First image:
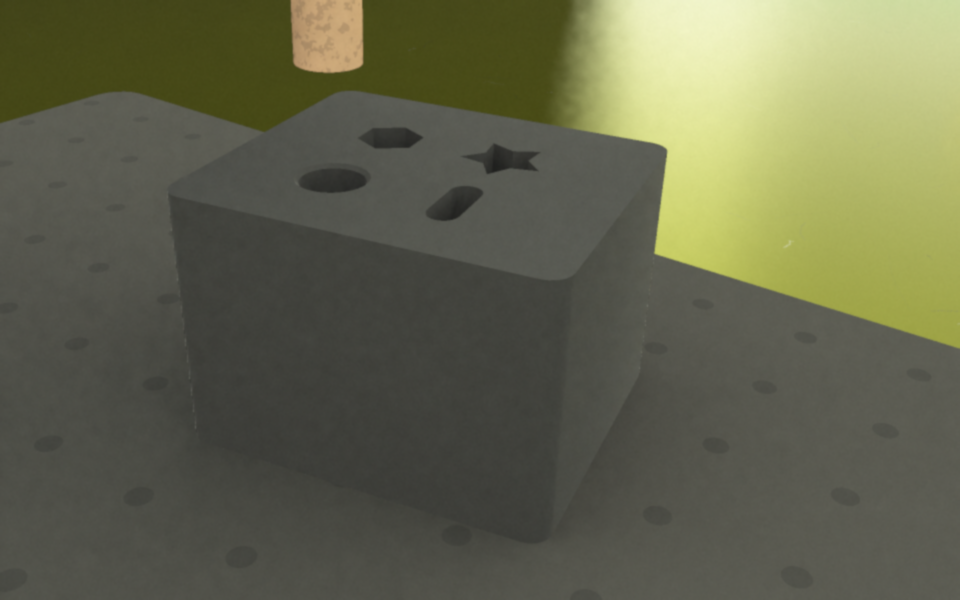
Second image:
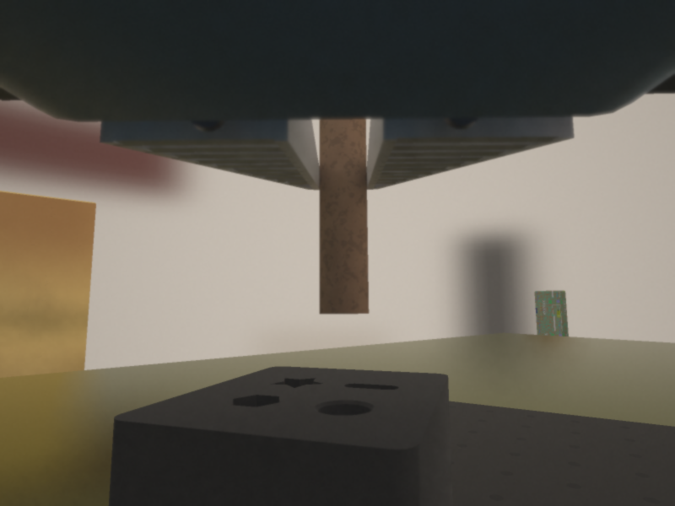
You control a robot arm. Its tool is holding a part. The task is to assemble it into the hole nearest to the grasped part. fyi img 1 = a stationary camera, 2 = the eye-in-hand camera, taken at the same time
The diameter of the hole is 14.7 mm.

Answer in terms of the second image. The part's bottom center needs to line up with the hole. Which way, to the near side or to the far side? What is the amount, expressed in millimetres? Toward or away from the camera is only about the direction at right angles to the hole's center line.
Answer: 0.1 mm to the near side

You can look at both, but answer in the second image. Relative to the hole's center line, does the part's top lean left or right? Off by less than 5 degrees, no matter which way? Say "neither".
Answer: neither

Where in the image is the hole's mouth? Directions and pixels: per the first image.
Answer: (332, 177)

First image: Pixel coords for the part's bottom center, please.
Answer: (328, 62)

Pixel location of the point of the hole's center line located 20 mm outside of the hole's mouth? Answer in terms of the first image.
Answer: (329, 87)

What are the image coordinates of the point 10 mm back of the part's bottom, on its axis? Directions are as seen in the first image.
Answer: (326, 12)

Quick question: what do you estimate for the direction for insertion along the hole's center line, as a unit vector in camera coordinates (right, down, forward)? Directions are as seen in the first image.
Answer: [-0.03, 0.87, 0.49]

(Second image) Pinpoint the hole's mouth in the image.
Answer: (344, 407)

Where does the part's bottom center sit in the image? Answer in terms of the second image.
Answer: (344, 313)

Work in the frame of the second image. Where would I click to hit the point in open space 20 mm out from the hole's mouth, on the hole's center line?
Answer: (344, 332)

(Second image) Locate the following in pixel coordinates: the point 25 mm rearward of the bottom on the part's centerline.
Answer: (343, 226)

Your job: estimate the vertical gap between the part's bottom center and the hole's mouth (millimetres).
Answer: 25.3

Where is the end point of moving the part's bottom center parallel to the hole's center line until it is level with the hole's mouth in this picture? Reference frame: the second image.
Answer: (344, 407)

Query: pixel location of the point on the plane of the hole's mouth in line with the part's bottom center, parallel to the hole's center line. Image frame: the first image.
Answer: (332, 177)
